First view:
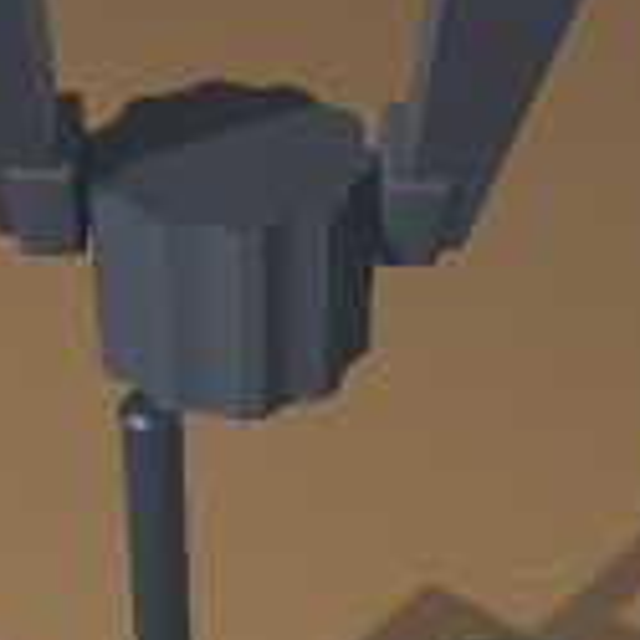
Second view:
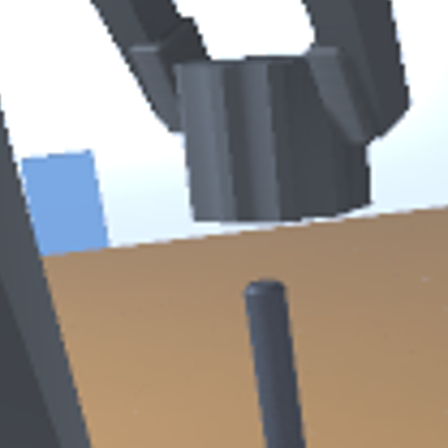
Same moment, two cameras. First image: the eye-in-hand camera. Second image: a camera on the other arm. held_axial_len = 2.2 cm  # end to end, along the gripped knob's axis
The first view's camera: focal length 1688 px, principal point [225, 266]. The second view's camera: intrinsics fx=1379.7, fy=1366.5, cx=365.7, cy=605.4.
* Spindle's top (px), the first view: [150, 401]
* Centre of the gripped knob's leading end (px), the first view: [232, 333]
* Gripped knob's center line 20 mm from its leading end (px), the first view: [230, 167]
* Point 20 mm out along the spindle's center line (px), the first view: [141, 258]
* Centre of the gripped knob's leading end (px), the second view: [280, 209]
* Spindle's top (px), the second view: [263, 283]
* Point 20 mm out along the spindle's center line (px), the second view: [247, 158]
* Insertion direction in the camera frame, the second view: [0.10, 0.89, 0.46]
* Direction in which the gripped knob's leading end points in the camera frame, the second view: [0.06, 0.91, 0.41]
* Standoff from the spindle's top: 13.3 mm
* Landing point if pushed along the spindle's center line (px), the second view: [291, 293]
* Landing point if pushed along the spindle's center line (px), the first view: [233, 427]
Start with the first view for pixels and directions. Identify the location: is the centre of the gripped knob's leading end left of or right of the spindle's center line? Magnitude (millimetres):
Right, 9.0 mm
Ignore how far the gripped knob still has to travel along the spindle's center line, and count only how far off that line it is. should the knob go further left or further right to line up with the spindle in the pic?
further left
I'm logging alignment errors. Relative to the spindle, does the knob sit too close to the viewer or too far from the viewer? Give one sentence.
It sits too close to the viewer.
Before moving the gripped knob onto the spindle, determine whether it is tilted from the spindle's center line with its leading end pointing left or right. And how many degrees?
0 degrees
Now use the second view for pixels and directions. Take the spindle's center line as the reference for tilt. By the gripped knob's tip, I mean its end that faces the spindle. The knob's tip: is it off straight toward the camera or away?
Toward, by 2°.
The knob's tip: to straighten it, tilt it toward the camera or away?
Away, by 2°.
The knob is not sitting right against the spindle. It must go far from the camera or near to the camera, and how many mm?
Far from the camera, by 9.2 mm.
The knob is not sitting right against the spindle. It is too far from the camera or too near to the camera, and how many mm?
Too near to the camera, by 9.2 mm.
